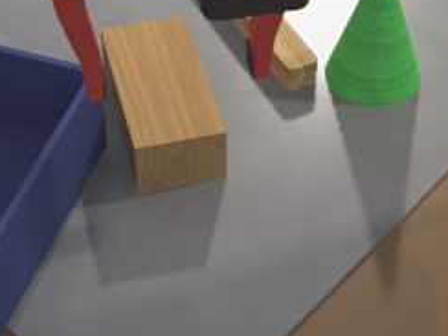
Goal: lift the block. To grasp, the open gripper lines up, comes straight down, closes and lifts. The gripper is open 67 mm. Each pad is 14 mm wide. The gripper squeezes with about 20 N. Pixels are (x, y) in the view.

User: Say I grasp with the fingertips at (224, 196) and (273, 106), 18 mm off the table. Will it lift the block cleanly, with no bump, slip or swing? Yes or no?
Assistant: No
